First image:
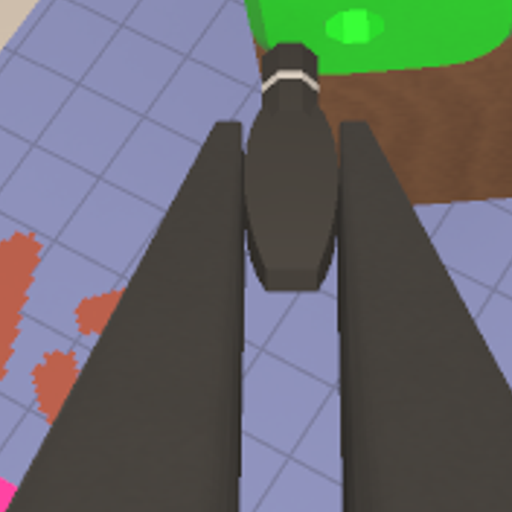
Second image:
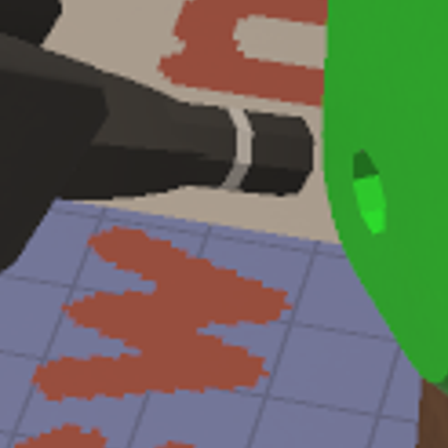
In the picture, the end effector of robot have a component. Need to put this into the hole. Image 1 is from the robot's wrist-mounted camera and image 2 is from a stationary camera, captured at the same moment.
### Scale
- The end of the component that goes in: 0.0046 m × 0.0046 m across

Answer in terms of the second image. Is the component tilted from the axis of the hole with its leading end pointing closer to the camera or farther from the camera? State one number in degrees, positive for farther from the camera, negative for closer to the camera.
+16
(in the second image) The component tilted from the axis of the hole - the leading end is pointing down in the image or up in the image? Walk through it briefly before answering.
Leading end at (293, 157)
10 mm back along its center line: (147, 139)
If it were straight, that would be at (134, 193)
The difference has a component of 49.0 px up in the image
At about 17.32 px/mm, that's 49.0 / 17.32 = 2.8 mm
Its tail end leans asin(2.8 / 10) = 16° that way, so its leading end points down in the image
Answer: Down
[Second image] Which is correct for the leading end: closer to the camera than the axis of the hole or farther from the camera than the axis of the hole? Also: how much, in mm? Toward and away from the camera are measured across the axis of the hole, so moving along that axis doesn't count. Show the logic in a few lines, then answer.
The second image: leading end at (293, 157), hole at (368, 192)
The first image: leading end at (290, 63), hole at (354, 26)
Let g be the gap along the axis, d the offset away from the second image's camera, and s the offset downward in the second image
s ≈ -3.0 mm
In the second image it looks 3.9 mm out along the axis: 0.95 g + 0.32 d = 3.9
In the first image it looks -5.5 mm across the axis (right is positive): -0.72 d + 0.69 s = -5.5
Solving: g = 2.5 mm, d = 4.8 mm
Answer: Farther, 4.8 mm
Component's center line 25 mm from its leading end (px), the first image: (291, 258)
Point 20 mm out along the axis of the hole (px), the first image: (367, 241)
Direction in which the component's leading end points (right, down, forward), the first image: [0.00, -0.64, 0.76]
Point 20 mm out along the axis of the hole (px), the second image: (42, 267)
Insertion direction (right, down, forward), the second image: [0.94, -0.24, 0.22]
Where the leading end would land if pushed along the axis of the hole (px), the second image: (332, 148)
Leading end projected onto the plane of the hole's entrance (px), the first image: (289, 38)
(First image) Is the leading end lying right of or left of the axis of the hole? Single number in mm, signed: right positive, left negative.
-5.5
